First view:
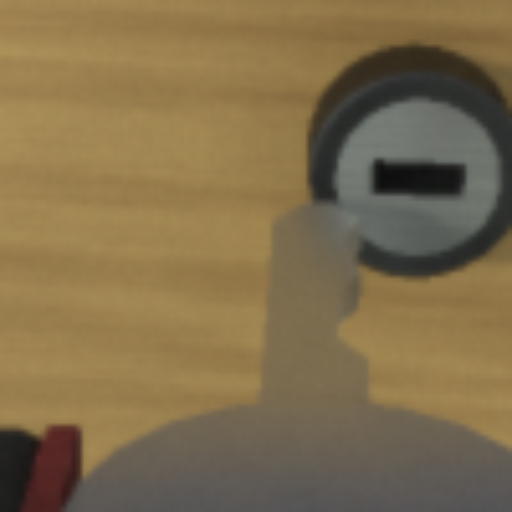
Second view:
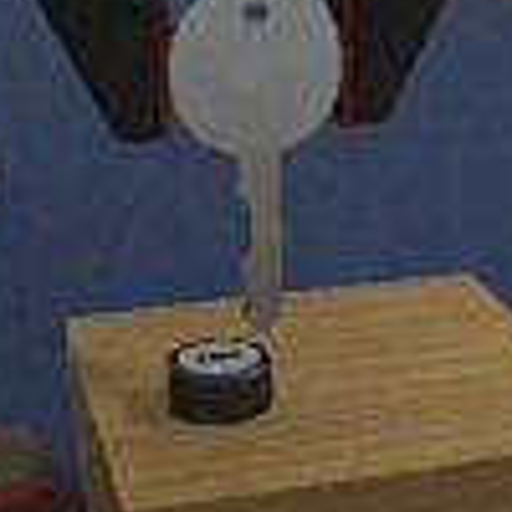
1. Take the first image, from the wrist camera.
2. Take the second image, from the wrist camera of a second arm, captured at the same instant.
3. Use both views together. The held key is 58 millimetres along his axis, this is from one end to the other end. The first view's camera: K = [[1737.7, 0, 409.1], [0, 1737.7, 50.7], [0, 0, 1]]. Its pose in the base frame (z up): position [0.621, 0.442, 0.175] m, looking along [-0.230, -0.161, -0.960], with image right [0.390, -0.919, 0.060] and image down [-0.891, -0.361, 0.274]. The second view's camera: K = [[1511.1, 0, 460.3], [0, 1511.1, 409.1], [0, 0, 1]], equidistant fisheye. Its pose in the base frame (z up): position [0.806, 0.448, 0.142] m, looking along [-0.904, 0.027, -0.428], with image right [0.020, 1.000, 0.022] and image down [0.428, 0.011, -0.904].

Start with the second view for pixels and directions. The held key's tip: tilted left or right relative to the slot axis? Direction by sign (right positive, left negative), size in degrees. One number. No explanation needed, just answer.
0
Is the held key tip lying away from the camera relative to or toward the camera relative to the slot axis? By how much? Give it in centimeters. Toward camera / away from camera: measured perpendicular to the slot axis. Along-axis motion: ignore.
away, 0.42 cm
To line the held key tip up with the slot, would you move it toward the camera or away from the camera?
toward
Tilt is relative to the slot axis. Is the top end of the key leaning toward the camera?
No
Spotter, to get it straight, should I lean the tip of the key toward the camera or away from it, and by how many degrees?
Away from the camera, 4°
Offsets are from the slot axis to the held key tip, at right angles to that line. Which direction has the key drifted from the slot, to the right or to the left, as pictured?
It has drifted to the right.
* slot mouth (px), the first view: [418, 178]
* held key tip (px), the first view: [319, 217]
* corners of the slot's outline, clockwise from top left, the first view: [372, 159], [466, 163], [463, 198], [370, 193]
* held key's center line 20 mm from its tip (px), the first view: [317, 344]
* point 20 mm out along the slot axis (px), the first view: [437, 279]
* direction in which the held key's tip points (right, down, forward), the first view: [-0.04, -0.34, 0.94]
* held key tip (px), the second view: [260, 330]
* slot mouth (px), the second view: [218, 357]
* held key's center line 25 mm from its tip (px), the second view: [255, 183]
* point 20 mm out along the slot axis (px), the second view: [213, 241]
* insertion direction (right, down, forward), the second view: [-0.02, 0.90, 0.43]
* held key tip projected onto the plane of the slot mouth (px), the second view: [260, 345]
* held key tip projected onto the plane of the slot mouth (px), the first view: [319, 205]
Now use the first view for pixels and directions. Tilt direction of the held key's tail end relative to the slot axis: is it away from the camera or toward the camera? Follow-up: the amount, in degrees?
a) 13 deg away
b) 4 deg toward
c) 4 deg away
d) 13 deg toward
c
